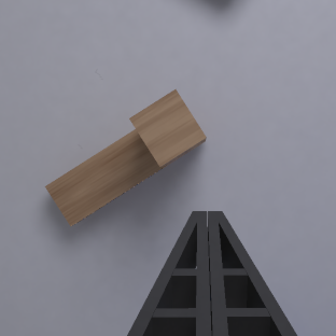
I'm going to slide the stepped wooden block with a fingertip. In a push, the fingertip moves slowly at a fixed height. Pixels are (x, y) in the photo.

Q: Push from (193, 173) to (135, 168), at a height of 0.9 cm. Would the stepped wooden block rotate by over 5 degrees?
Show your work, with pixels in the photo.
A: In the photo, it goes mostly left.
The center of mass is at (145, 149).
The push's line passes below the center of mass.
Pushing left, below the center of mass, turns it clockwise.
Answer: Yes
